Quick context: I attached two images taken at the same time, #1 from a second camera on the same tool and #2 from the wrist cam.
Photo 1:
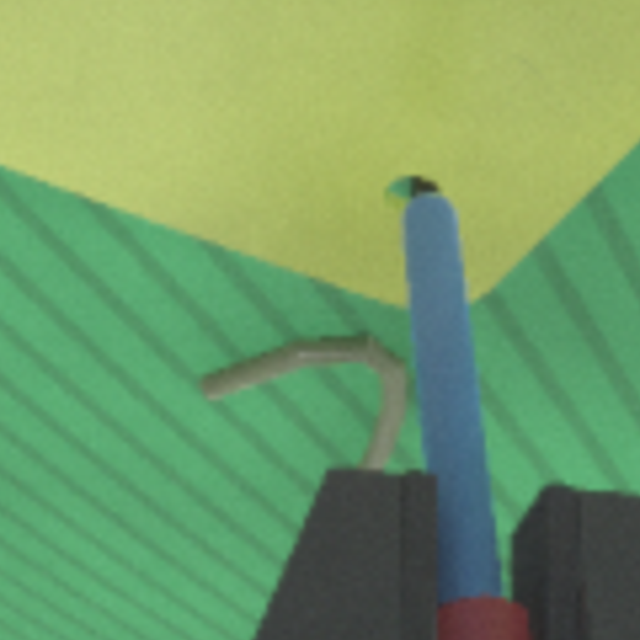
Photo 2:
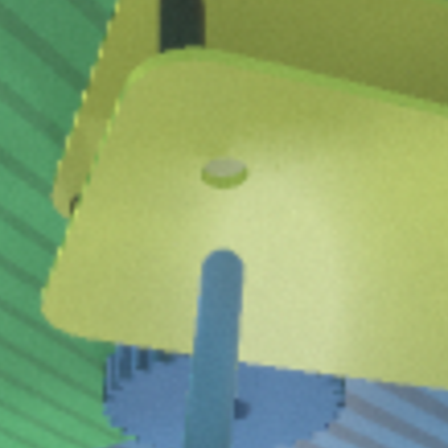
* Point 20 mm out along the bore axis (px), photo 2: (230, 335)
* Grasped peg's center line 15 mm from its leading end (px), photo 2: (213, 372)
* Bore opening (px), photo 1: (412, 195)
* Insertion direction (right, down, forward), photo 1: [0.01, -0.71, 0.71]
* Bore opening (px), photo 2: (224, 173)
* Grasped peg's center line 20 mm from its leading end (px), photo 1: (449, 407)
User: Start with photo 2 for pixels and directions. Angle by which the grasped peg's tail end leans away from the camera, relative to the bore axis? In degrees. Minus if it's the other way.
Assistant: -2
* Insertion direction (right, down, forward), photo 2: [0.01, -0.78, 0.63]
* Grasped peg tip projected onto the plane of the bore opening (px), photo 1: (427, 148)
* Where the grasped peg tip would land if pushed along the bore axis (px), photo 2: (222, 209)
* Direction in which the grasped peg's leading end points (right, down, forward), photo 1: [-0.08, -0.74, 0.67]
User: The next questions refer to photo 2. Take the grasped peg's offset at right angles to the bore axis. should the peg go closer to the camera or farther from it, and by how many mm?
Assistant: closer to the camera, 6.4 mm
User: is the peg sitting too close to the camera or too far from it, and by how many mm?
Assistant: too far from the camera, 6.4 mm
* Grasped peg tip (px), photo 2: (224, 253)
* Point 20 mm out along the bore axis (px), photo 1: (409, 381)
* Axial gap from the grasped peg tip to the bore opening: 5.9 mm
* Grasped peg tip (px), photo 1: (427, 199)
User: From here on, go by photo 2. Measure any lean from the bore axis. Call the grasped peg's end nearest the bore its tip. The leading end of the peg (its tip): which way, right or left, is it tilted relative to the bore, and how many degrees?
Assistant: Right, 5°
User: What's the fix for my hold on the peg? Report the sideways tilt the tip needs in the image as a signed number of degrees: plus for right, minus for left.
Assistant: -5°
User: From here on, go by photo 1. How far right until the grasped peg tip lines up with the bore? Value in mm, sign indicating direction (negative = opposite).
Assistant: -1.2
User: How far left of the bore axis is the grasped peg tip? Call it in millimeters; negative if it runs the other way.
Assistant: -1.2
